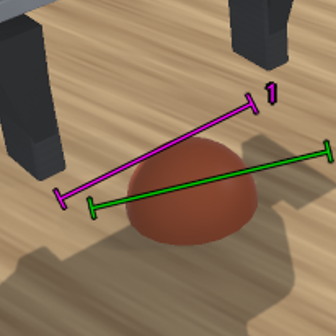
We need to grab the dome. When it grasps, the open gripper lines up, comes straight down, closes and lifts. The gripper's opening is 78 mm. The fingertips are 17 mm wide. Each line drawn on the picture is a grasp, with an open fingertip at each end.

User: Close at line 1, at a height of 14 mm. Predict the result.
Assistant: It slips out of the fingers as they lift.
